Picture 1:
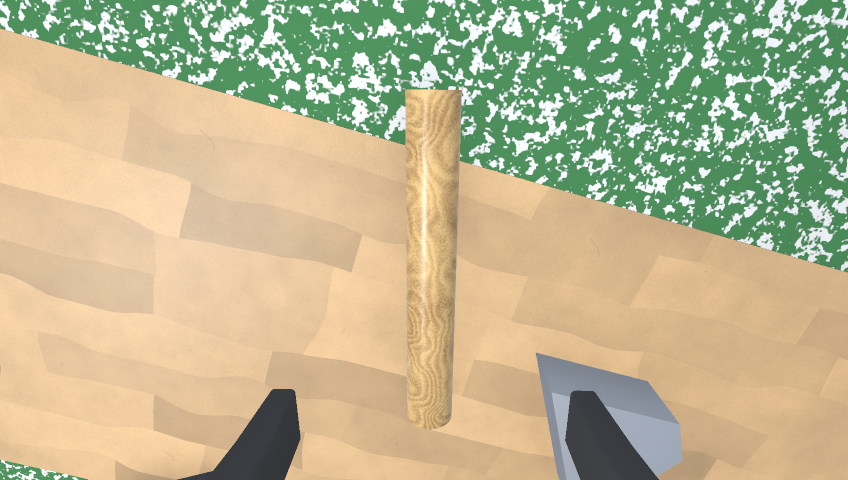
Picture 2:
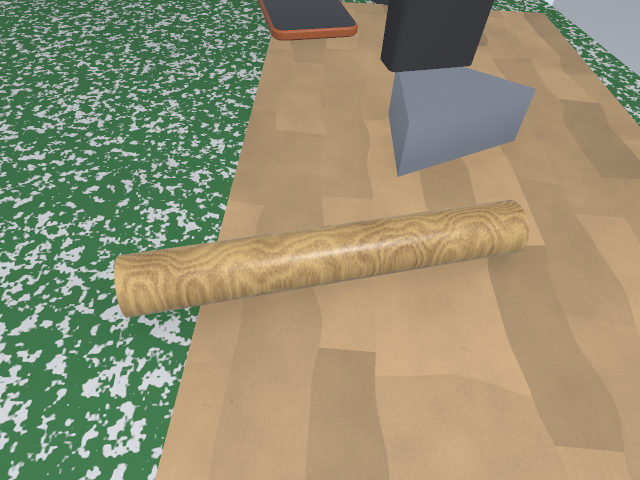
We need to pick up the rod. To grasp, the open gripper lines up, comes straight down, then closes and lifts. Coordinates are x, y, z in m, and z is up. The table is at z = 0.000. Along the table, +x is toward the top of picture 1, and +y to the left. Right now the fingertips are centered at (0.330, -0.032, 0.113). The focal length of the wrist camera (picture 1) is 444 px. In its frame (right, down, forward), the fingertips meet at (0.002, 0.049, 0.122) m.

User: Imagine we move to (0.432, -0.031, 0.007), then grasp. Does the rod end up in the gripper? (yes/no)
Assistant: no
